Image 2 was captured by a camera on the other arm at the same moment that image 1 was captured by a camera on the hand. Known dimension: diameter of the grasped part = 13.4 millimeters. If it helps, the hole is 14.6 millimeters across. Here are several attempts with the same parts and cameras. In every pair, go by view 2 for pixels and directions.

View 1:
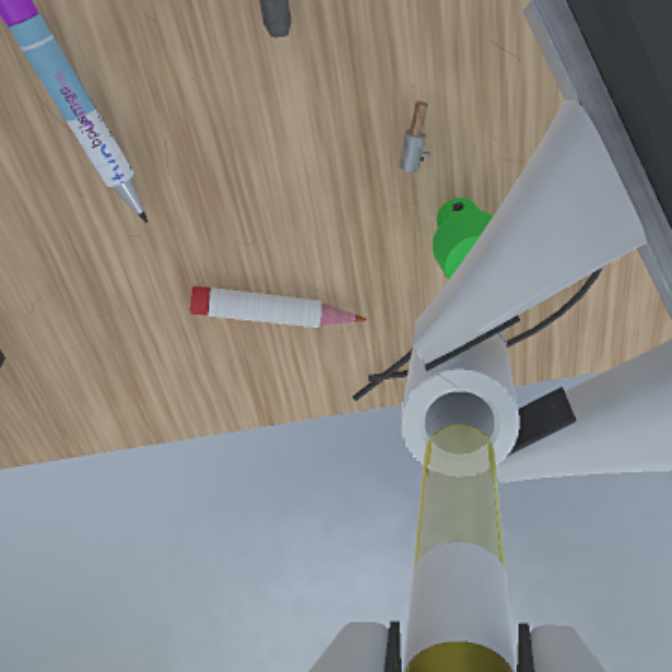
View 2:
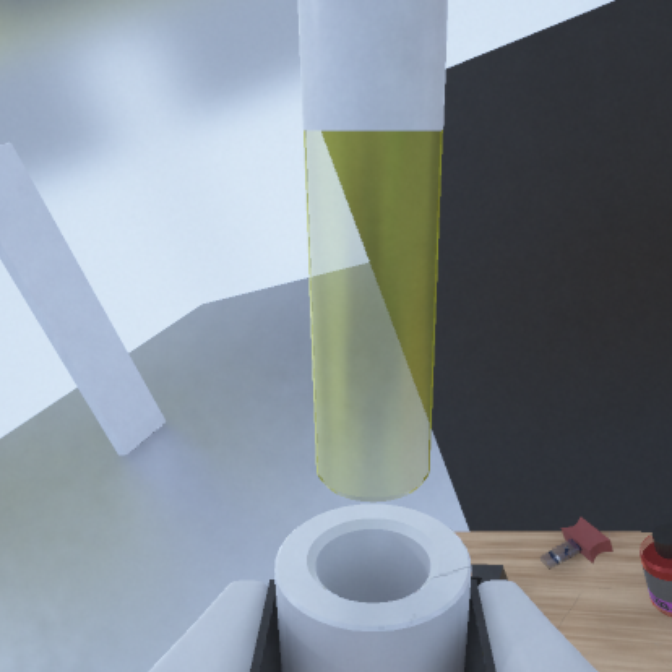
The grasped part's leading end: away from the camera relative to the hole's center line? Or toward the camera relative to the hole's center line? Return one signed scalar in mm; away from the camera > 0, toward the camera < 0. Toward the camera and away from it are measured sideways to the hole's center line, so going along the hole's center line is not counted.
0.0
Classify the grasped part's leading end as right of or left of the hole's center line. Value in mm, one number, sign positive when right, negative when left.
0.0
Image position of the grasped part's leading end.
[373, 473]

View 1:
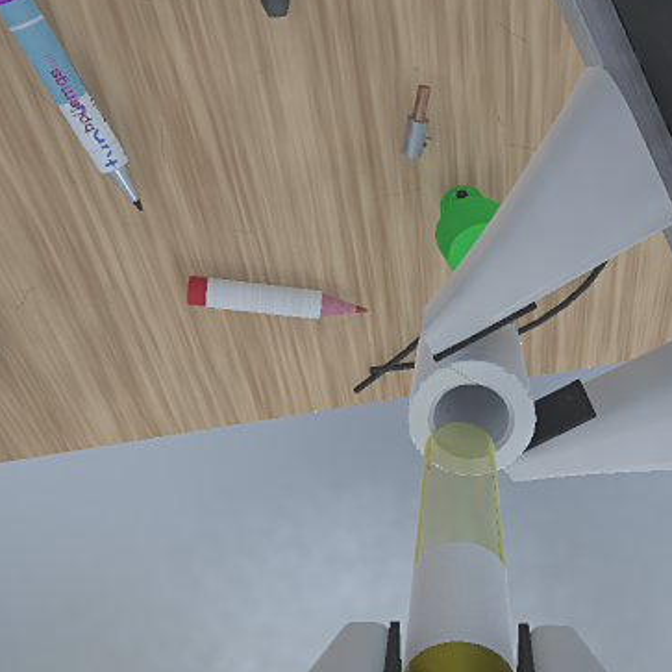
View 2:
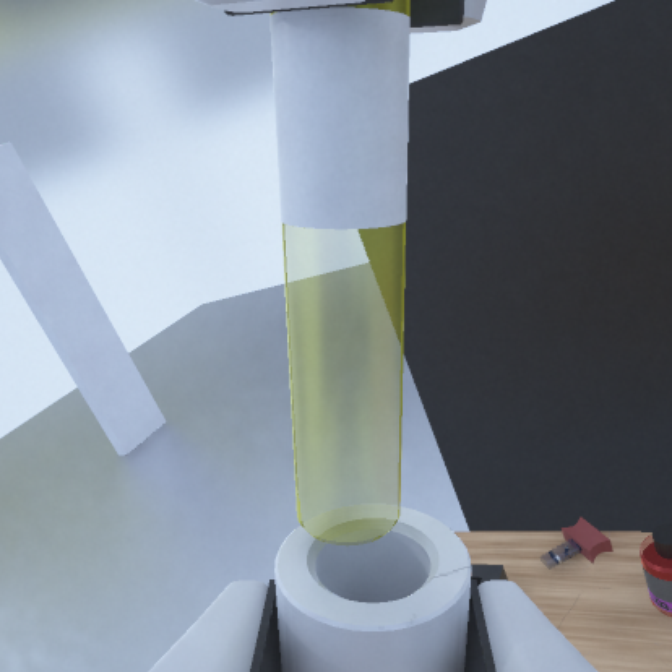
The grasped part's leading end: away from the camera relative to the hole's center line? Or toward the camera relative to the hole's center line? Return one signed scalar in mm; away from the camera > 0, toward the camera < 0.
4.4
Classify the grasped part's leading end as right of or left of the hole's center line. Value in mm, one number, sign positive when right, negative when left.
-3.1
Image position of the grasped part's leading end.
[348, 517]

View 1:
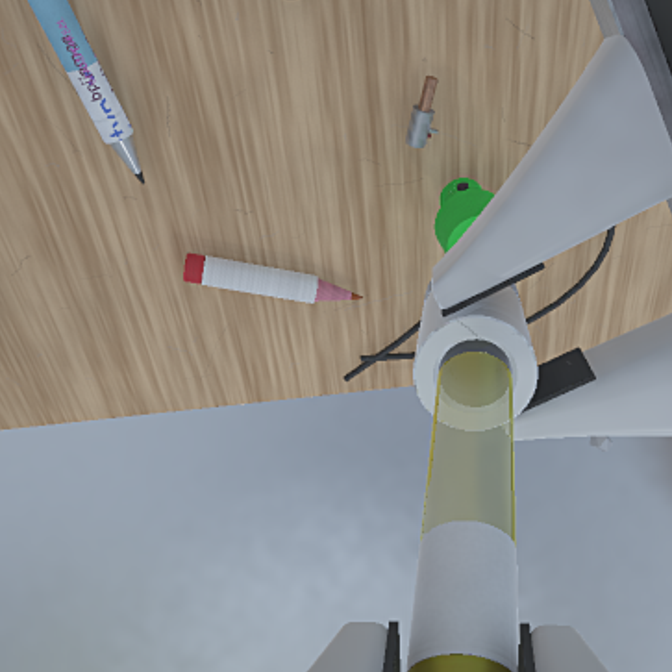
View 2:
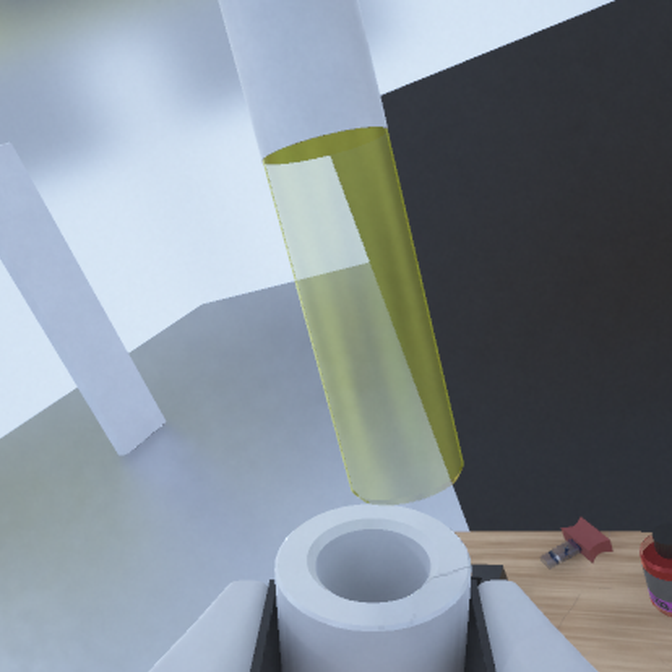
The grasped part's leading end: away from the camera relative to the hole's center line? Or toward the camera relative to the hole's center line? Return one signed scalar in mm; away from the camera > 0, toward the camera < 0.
-1.6
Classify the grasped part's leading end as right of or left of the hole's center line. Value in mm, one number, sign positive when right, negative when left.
4.2
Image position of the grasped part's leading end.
[408, 481]

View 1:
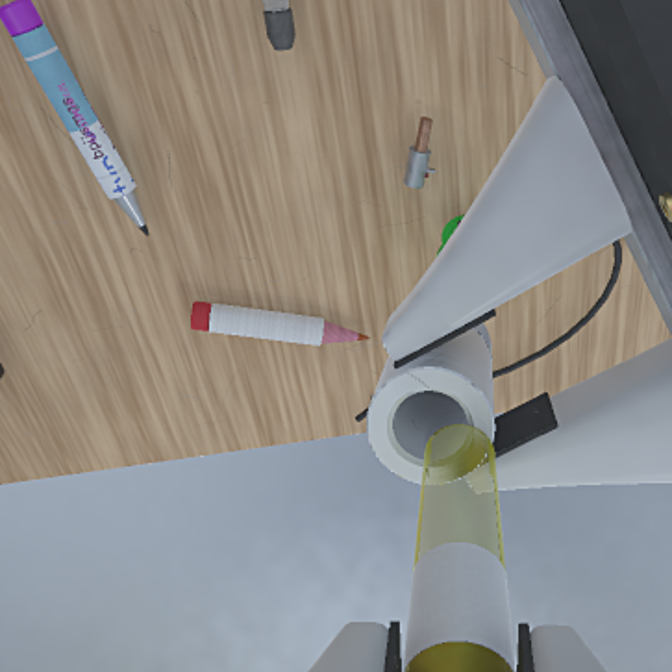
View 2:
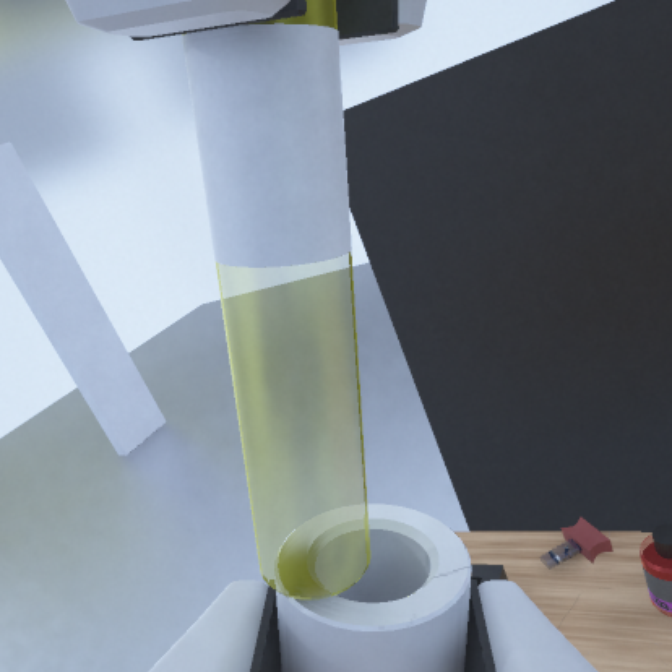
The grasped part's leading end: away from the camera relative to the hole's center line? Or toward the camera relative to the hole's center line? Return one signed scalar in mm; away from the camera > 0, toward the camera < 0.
-2.2
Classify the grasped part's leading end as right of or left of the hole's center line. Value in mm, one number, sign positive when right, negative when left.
-7.0
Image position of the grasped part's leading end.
[316, 565]

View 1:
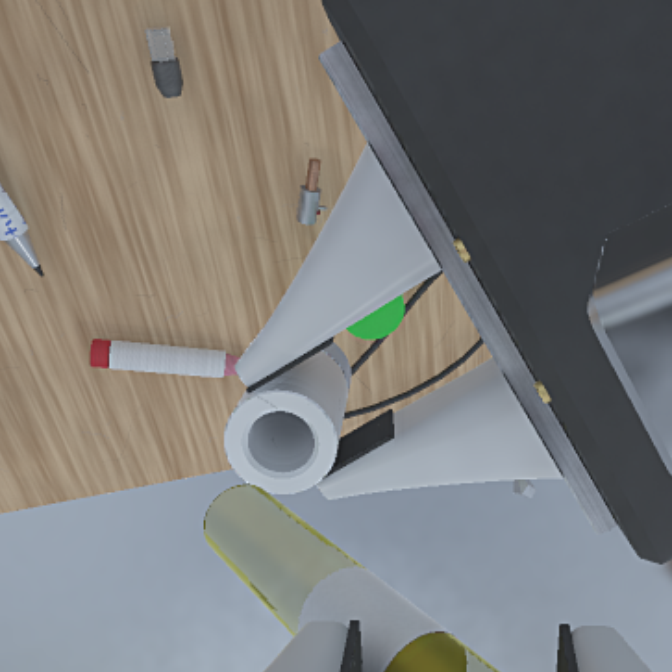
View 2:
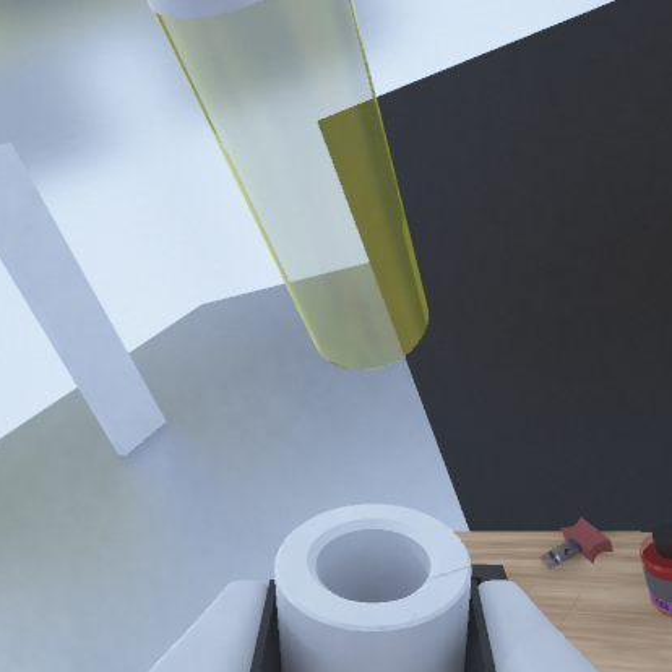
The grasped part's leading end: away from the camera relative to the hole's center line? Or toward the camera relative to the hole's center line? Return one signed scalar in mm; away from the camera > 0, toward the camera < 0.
3.8
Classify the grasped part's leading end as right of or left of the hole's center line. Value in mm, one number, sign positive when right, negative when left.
-0.1
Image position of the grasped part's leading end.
[371, 327]

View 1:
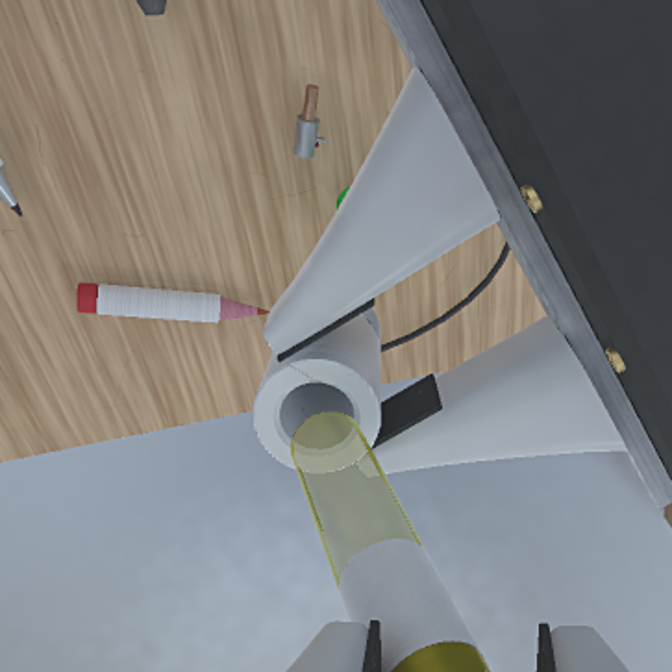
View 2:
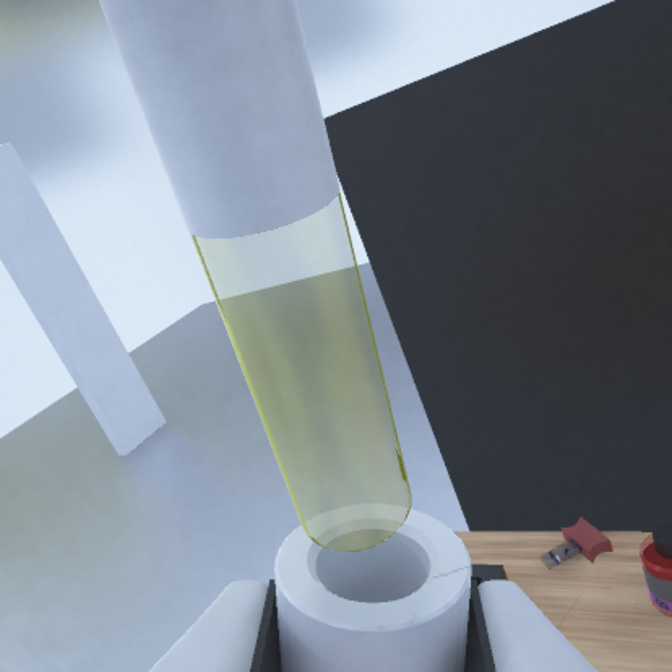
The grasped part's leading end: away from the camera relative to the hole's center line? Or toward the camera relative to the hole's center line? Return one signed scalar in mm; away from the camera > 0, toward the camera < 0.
-1.4
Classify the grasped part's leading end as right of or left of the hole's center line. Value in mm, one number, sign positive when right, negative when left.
-1.8
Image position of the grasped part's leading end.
[357, 511]
